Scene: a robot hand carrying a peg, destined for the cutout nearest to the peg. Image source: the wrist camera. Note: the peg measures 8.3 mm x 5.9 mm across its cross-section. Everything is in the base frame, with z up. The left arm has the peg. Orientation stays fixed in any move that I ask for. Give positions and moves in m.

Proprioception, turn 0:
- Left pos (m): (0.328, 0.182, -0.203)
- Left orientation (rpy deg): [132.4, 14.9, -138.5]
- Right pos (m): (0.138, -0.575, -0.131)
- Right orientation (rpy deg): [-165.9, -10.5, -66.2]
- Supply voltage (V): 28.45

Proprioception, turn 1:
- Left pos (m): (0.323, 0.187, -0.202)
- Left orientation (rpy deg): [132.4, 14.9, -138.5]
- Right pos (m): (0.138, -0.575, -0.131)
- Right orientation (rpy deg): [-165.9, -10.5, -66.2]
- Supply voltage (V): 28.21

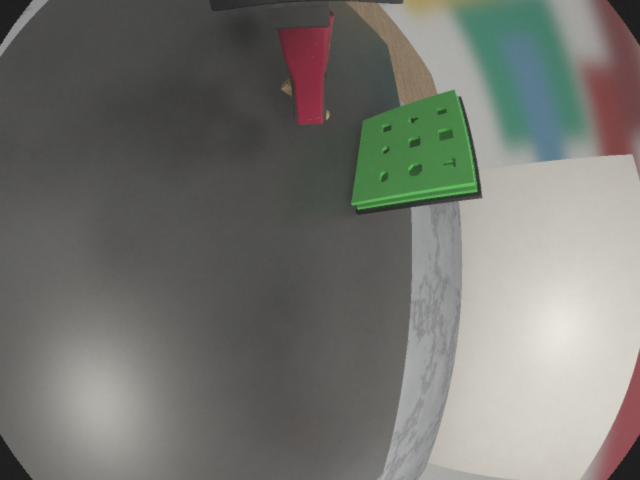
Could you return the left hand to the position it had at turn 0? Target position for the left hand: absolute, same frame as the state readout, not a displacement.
(0.328, 0.182, -0.203)
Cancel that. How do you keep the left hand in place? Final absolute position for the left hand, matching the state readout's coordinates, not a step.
(0.323, 0.187, -0.202)
